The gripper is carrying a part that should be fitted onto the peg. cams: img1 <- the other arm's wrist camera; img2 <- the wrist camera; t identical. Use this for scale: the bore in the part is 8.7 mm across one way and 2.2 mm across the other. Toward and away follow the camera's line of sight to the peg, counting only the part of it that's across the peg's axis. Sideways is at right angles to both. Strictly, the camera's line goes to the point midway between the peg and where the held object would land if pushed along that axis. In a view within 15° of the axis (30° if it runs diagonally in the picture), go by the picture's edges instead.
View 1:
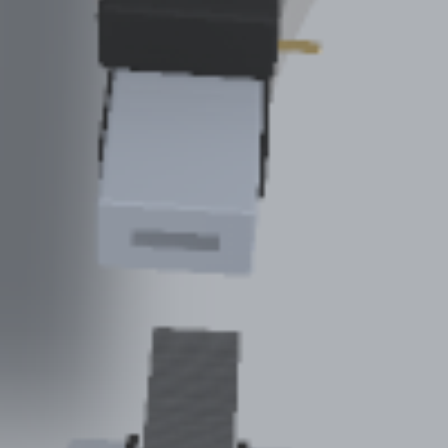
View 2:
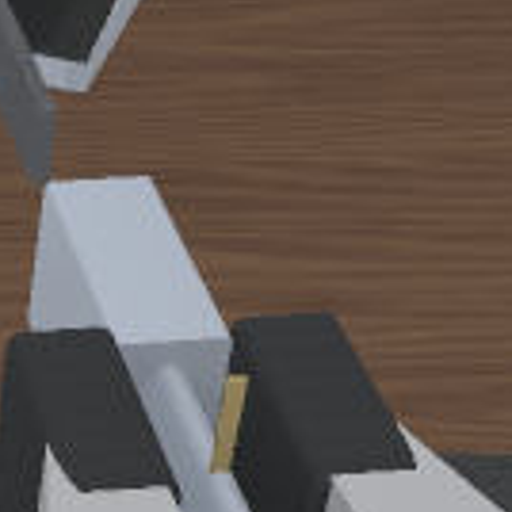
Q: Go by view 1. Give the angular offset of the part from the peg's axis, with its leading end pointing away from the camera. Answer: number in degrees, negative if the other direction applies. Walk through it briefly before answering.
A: Leading end at (175, 240)
20 mm back along its center line: (187, 108)
If it were straight, that would be at (187, 108)
The difference has a component of 0.2 px toward the camera
At about 7.33 px/mm, that's 0.2 / 7.33 = 0.0 mm
Its rear end leans asin(0.0 / 20) = 0° that way
Answer: 0
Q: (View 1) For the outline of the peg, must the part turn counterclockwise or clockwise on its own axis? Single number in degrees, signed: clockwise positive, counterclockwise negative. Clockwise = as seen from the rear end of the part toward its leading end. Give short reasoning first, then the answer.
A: Across its leading end, its midline runs from (96, 235) to (254, 246)
Matched to the peg, that would run from (96, 235) to (254, 246)
So it's rolled about 0°
Answer: 0
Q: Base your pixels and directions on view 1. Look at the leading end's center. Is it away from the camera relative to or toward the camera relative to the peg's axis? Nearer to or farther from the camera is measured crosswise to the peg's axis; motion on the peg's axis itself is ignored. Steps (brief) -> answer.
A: View 1: leading end at (175, 240), peg at (196, 335)
View 2: leading end at (87, 249), peg at (44, 148)
Let g be the gap along the axis, d the offset away from view 1's camera, and s the offset to the right in view 1
s ≈ -2.7 mm
In view 1 it looks 9.1 mm out along the axis: 0.74 g - 0.67 d - 0.01 s = 9.1
In view 2 it looks -0.2 mm across the axis (right is positive): -0.92 d + 0.39 s = -0.2
Solving: g = 11.4 mm, d = -0.9 mm
Answer: Toward
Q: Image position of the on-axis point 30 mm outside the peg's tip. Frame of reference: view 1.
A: (211, 125)
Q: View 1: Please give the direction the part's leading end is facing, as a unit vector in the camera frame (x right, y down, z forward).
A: [-0.02, 0.75, -0.66]
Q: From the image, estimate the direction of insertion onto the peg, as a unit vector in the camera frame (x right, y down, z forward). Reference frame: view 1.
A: [-0.01, 0.75, -0.66]
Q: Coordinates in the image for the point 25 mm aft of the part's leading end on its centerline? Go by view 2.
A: (178, 456)
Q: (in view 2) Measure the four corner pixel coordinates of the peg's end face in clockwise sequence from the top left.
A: (40, 111), (58, 110), (48, 183), (31, 185)
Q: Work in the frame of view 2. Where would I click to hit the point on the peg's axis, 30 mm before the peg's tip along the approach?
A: (144, 375)
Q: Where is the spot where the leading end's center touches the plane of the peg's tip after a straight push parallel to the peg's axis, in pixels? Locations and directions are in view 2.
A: (52, 171)
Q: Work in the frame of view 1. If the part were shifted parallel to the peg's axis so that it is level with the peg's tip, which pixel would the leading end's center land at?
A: (168, 326)
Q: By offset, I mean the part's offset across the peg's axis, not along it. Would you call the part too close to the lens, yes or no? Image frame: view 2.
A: No
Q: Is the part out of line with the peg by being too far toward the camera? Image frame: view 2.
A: No
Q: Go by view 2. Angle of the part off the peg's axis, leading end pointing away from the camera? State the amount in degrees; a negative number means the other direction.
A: 0
